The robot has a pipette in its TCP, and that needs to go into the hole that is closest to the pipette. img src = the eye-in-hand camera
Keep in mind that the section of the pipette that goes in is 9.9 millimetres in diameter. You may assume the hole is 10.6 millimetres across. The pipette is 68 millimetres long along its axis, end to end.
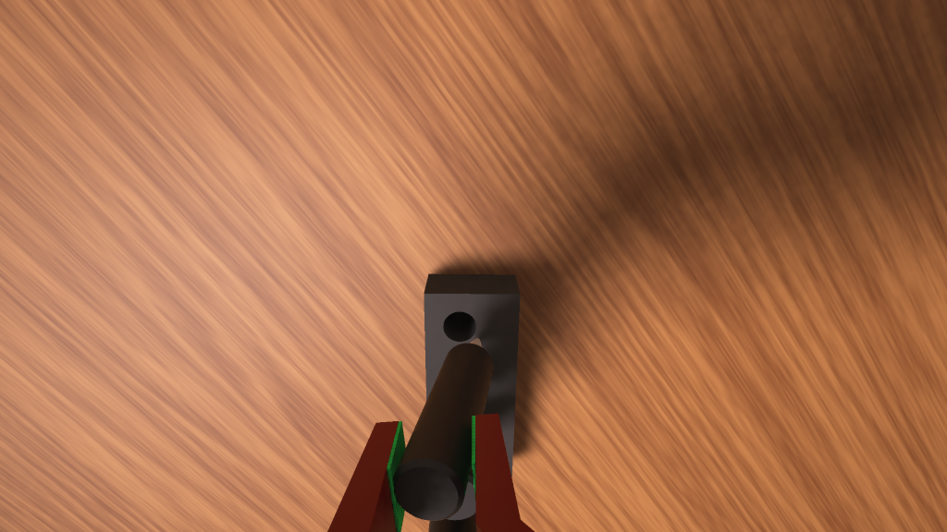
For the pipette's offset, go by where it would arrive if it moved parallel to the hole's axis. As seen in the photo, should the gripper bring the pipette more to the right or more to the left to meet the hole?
It should bring it more to the left.
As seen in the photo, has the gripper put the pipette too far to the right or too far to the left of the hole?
It has put it too far to the right.
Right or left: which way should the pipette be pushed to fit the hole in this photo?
It should be pushed to the left.
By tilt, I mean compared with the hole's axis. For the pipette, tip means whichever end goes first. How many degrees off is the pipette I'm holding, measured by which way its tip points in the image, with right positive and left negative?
9°
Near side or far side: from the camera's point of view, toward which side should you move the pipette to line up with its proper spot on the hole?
Near side
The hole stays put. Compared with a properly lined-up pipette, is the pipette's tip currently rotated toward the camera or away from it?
The tip is rotated 3° away from the camera.
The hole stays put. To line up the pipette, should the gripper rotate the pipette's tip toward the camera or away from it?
Rotate the tip 3° toward the camera.
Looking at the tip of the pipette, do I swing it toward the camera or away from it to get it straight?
Toward
